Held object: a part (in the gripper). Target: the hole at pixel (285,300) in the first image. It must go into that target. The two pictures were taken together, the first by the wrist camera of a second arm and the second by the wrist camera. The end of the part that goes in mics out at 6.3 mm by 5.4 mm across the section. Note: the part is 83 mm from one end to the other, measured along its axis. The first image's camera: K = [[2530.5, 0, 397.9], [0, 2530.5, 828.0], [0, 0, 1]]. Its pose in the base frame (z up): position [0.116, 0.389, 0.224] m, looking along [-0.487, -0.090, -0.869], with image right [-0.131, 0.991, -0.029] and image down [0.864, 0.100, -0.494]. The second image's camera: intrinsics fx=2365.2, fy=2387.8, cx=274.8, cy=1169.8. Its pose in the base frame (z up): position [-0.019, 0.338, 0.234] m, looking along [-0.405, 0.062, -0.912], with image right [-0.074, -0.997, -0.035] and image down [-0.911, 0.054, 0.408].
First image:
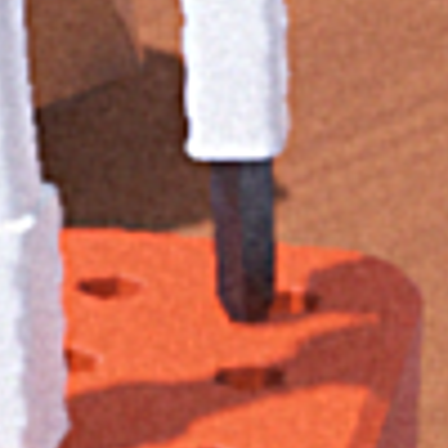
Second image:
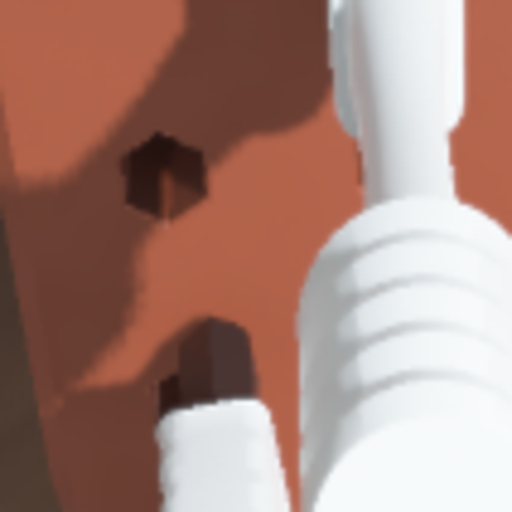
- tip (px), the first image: (248, 318)
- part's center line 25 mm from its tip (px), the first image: (236, 38)
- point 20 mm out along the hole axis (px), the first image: (288, 85)
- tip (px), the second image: (215, 337)
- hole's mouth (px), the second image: (192, 406)
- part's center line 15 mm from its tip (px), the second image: (225, 464)
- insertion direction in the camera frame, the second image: [0.00, -0.79, 0.62]
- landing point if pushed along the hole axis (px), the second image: (216, 335)
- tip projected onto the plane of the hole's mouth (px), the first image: (248, 321)
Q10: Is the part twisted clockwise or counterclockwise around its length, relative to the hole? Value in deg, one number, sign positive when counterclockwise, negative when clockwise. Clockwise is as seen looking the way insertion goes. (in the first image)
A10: 6
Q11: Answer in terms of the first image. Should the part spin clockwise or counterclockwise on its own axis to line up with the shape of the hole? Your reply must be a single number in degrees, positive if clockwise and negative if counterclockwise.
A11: 6
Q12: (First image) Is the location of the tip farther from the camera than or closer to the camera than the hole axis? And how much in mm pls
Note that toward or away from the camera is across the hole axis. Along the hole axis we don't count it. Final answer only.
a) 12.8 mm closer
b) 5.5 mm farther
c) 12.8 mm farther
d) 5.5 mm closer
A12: d
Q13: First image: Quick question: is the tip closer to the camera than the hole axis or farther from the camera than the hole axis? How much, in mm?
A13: closer, 5.5 mm
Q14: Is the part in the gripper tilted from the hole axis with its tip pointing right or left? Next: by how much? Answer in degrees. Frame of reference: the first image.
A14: right, 3 degrees
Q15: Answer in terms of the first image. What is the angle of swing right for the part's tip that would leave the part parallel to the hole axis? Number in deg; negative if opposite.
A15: -3
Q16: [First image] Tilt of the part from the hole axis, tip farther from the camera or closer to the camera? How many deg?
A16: closer, 3 degrees
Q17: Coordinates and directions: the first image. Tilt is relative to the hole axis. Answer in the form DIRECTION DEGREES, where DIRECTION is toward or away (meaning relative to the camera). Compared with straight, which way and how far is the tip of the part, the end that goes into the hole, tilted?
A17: toward 3
